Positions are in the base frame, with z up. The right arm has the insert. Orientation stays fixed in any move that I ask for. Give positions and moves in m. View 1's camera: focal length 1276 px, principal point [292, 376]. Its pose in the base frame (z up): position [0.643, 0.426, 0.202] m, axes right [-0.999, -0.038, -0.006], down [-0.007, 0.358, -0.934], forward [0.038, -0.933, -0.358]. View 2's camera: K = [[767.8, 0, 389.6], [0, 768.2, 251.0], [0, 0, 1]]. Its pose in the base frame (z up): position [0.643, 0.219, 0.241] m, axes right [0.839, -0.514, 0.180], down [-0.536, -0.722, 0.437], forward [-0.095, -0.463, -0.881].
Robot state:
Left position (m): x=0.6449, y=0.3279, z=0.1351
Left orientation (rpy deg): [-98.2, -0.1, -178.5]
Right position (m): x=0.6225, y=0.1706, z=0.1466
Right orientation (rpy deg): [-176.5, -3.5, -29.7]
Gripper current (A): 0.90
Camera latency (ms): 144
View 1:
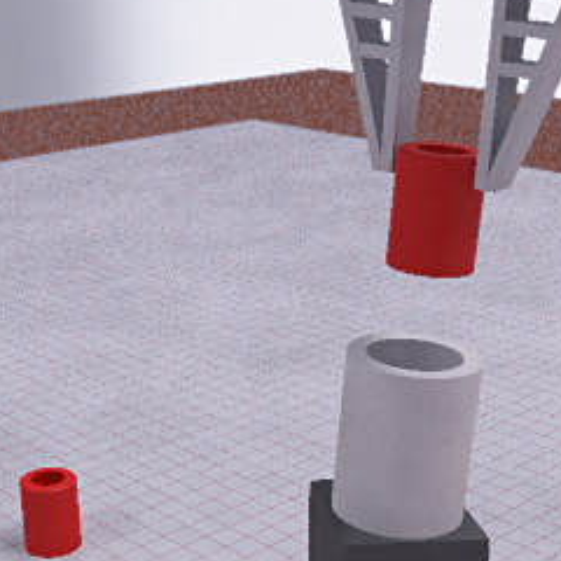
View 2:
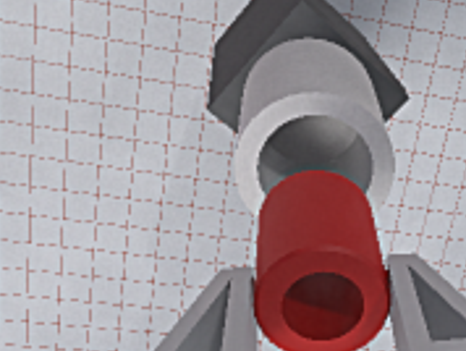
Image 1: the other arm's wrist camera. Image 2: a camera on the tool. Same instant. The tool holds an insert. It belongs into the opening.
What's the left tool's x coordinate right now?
0.6449
